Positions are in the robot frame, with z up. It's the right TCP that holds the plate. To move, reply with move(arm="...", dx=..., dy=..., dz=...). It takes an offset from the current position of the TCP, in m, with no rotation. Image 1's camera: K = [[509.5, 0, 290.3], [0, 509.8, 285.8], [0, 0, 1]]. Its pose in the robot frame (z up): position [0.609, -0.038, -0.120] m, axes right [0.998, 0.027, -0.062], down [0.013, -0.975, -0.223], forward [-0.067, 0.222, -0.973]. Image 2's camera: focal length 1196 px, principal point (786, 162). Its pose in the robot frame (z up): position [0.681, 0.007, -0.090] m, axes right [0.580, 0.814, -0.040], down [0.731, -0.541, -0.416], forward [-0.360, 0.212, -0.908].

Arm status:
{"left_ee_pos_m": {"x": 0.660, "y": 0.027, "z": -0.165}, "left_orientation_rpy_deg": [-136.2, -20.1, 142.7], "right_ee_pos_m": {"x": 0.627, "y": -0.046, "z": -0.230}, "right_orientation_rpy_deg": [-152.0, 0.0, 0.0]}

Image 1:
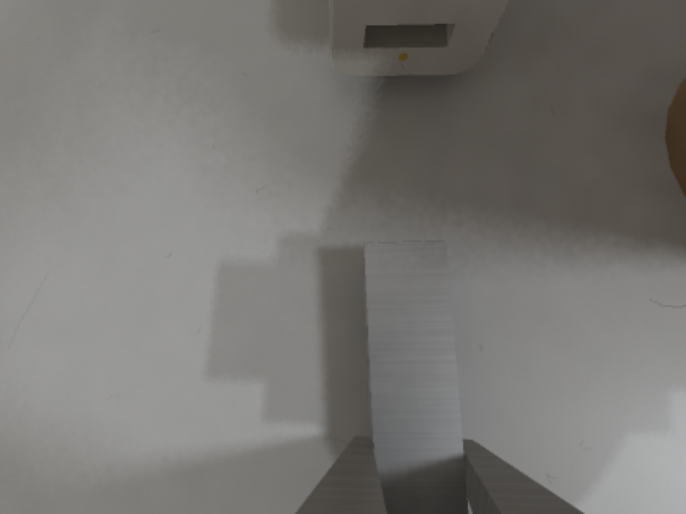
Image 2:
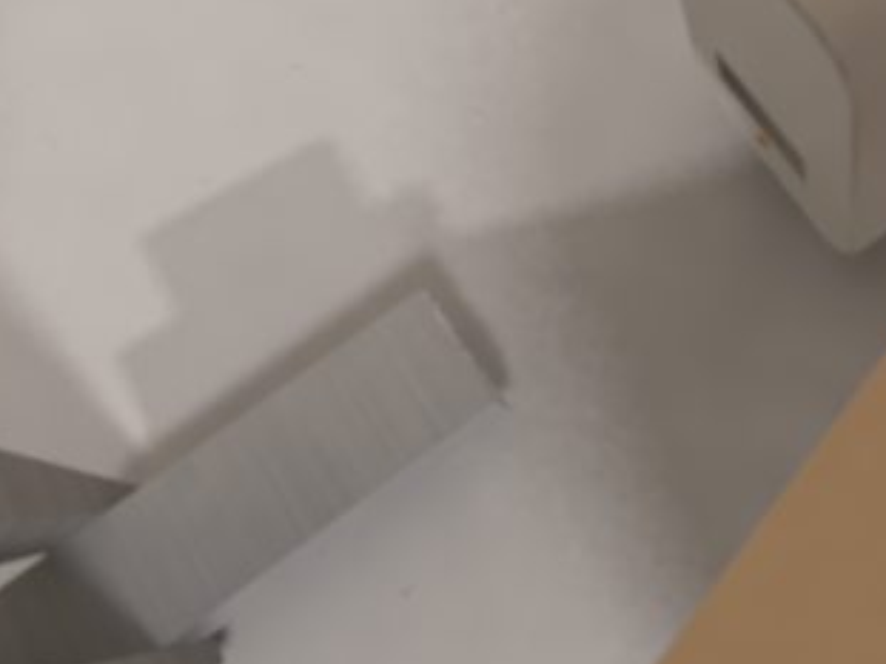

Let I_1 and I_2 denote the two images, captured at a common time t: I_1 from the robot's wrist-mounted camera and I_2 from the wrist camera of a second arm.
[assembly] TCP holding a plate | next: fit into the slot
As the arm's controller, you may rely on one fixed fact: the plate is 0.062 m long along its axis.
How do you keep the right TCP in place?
move(arm="right", dx=0.000, dy=0.000, dz=0.000)
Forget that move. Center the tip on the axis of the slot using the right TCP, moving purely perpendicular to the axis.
move(arm="right", dx=0.000, dy=0.000, dz=0.010)
